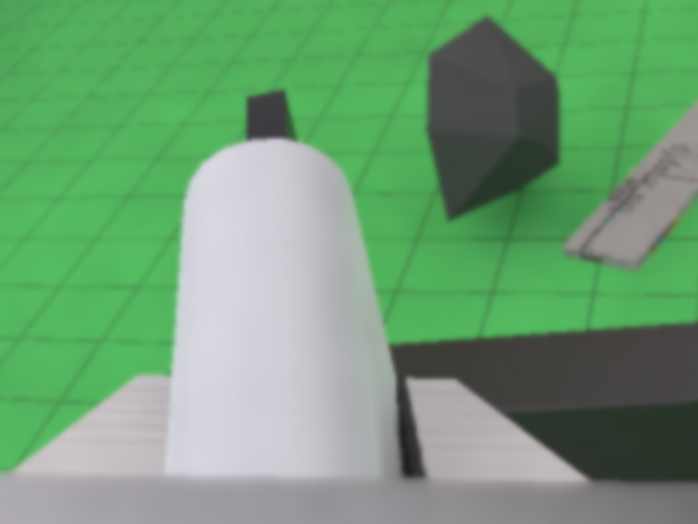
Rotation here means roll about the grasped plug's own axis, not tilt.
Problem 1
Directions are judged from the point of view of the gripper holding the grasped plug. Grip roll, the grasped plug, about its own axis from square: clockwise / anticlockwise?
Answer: Anticlockwise

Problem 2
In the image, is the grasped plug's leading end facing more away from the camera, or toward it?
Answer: Away

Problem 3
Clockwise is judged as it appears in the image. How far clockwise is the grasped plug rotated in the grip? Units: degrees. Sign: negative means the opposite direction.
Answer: -11

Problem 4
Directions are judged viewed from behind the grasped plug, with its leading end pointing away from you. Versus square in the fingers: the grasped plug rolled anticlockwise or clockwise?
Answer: Anticlockwise

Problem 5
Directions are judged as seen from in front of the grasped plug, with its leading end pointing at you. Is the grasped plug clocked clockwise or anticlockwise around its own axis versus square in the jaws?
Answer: Clockwise
